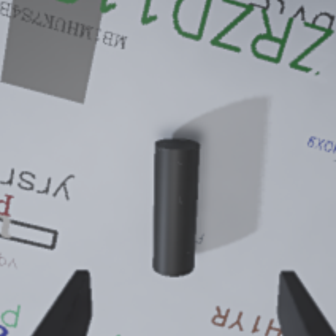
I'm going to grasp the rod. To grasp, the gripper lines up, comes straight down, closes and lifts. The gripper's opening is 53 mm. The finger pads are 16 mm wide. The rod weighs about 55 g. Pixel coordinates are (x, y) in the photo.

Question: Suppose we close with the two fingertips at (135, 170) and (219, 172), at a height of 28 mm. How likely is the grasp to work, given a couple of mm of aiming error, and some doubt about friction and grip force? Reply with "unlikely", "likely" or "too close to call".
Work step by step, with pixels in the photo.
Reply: Way in: clear.
The fingers overlap it by 2 mm from their tips.
They meet a corner or a slope.
That's too steep for friction to hold.
Answer: unlikely
